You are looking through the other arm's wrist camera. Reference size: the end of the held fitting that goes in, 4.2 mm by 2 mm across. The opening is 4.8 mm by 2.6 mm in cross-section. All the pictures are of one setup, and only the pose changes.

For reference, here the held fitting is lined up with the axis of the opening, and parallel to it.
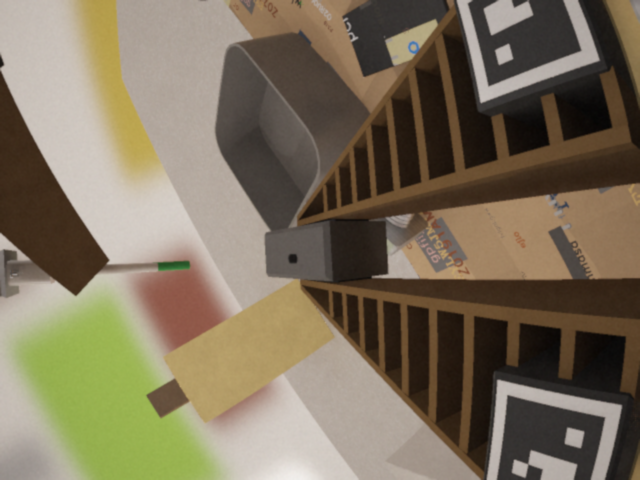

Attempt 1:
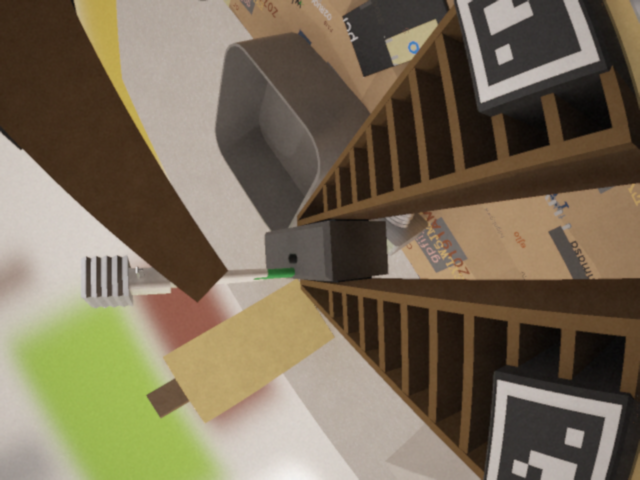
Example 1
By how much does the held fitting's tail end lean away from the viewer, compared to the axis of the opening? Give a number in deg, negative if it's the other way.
9
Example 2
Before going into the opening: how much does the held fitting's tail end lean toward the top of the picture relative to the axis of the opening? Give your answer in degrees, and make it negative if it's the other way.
1
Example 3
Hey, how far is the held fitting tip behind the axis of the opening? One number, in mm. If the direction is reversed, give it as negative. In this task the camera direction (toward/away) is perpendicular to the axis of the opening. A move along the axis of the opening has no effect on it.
-0.1
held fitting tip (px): (292, 272)
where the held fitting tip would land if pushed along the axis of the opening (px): (293, 272)

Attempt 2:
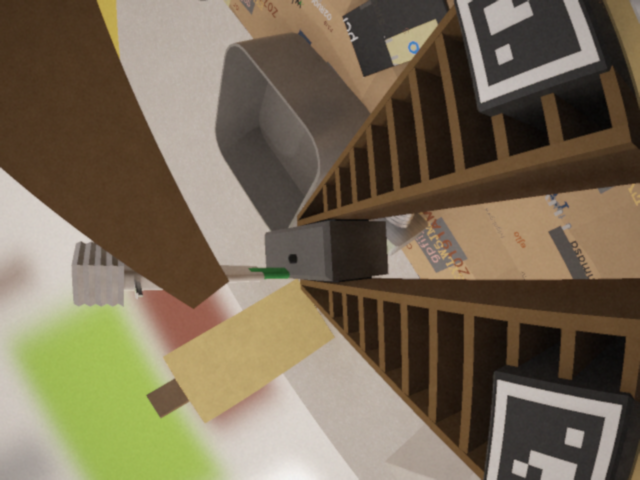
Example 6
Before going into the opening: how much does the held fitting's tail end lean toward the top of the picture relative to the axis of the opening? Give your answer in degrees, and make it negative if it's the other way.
3
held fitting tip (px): (286, 273)
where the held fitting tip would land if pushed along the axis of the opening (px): (293, 272)

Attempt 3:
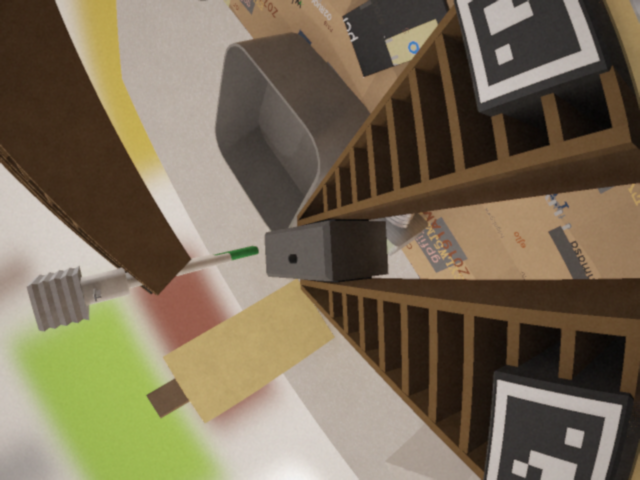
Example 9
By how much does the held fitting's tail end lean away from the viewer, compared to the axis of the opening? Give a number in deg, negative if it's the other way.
0
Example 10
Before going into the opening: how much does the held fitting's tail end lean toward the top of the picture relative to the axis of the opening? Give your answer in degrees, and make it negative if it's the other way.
-10
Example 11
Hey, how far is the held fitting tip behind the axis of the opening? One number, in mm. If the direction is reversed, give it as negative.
-2.4
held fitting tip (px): (255, 249)
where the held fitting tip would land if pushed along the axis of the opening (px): (296, 247)

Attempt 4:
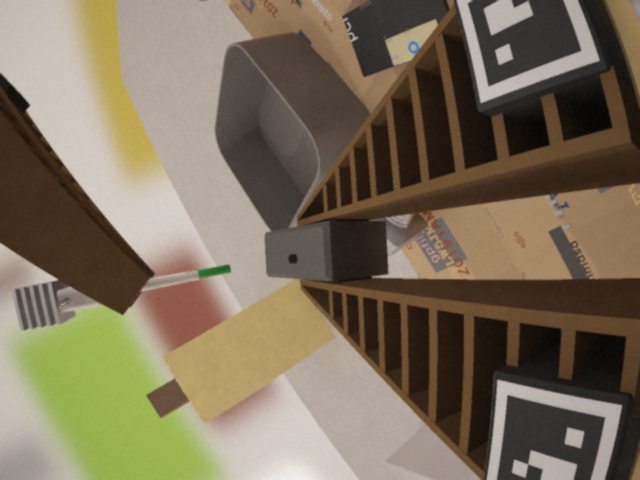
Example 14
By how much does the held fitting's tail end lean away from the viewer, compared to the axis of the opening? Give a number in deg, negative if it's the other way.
13
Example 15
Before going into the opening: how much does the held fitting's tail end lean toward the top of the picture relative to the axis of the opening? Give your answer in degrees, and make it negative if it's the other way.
-7
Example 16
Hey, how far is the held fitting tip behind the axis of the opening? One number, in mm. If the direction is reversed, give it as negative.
-1.9
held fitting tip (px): (229, 268)
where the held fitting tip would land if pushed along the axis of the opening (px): (296, 263)

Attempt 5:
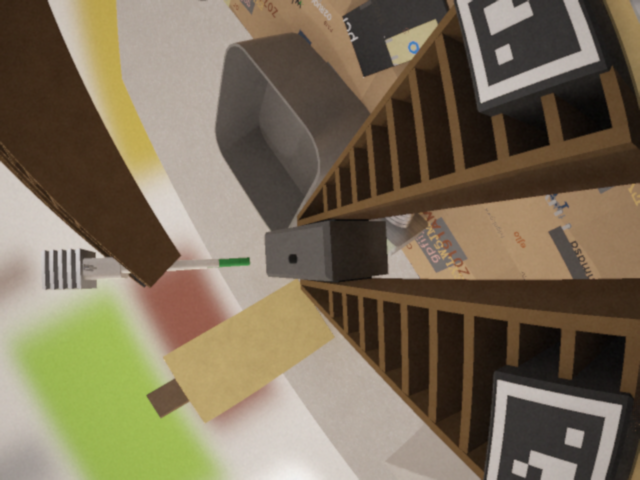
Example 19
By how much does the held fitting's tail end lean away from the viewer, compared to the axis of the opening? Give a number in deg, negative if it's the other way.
18
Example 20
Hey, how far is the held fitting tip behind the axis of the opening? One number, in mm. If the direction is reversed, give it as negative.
0.2
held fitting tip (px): (249, 261)
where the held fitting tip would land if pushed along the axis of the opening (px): (292, 258)

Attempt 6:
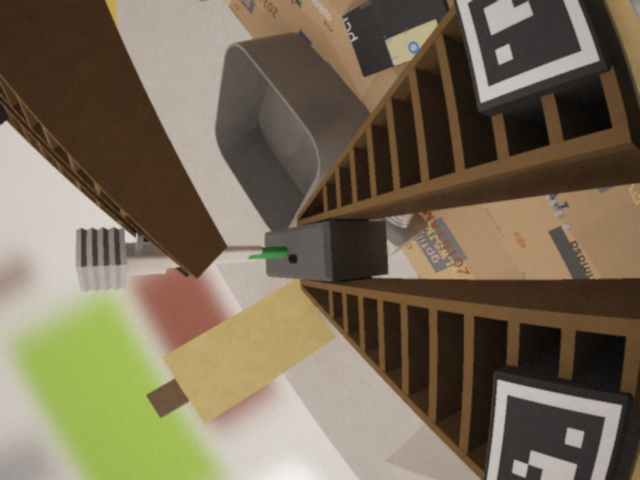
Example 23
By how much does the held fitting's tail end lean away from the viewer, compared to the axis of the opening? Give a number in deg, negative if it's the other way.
0
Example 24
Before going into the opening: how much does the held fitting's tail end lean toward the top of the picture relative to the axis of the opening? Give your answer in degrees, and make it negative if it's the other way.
0
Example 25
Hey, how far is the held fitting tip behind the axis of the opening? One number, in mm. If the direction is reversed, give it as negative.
2.3
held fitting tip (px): (284, 251)
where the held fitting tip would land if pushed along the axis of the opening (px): (288, 251)

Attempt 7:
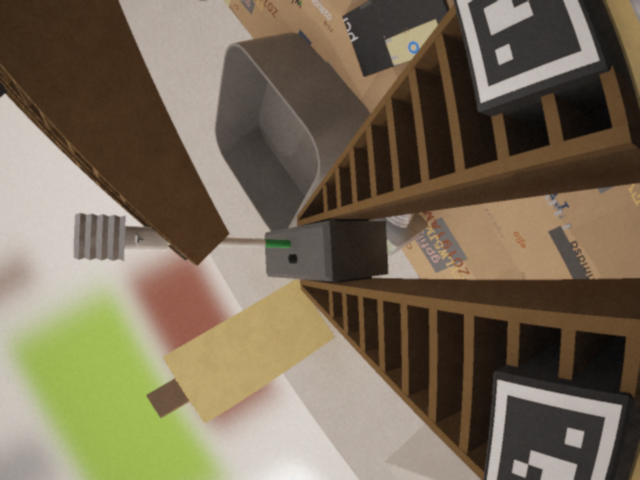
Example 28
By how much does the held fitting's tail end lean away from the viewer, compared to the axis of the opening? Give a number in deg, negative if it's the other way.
1
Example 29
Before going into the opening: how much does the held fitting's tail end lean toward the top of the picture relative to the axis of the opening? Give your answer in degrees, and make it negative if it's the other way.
4
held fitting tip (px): (287, 243)
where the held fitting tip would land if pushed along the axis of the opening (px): (292, 243)
